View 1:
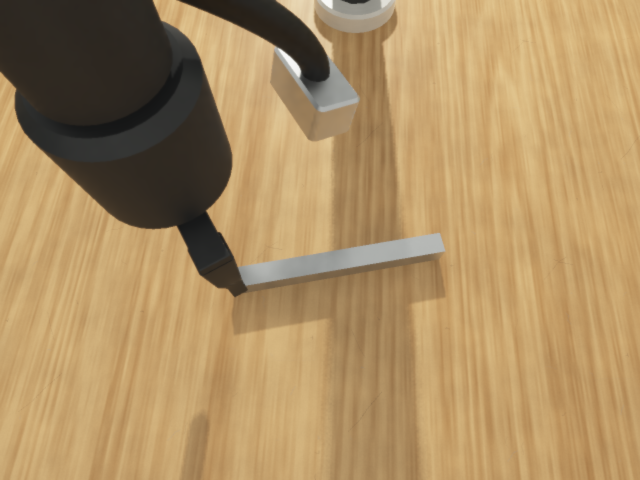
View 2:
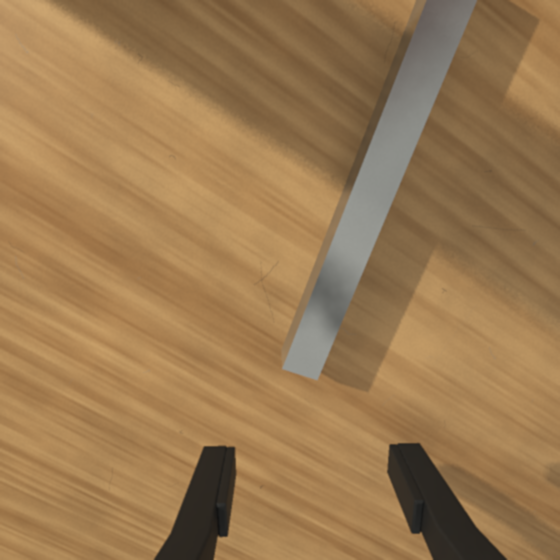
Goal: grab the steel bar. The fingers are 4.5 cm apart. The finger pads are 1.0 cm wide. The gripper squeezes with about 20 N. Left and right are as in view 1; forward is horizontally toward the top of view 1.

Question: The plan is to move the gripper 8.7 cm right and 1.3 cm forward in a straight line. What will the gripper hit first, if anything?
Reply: Nothing
